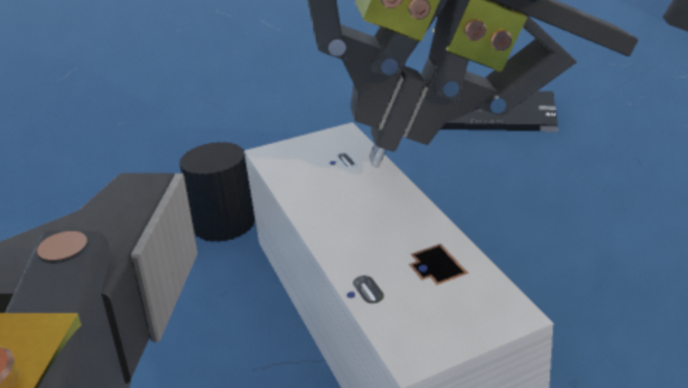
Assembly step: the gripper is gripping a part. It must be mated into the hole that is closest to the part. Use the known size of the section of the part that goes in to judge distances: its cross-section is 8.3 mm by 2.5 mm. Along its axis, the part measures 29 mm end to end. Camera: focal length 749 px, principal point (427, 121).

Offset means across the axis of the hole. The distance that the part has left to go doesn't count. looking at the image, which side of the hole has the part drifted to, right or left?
right
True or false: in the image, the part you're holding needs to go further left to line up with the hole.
True
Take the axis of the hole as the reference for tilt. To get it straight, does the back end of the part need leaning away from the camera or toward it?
Toward the camera
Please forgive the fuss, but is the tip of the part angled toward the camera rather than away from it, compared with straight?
Yes
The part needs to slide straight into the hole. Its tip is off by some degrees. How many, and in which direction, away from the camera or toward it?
7 degrees, toward the camera.
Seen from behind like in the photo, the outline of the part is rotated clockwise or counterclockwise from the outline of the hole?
clockwise
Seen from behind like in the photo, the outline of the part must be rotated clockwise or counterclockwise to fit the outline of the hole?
counterclockwise
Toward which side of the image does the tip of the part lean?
Left
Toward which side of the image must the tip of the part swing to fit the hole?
Right
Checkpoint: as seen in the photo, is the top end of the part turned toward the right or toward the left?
right
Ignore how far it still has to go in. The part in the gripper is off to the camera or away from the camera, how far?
To the camera, 8.5 mm.
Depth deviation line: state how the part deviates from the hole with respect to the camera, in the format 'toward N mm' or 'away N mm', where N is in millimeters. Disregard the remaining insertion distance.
toward 8.5 mm
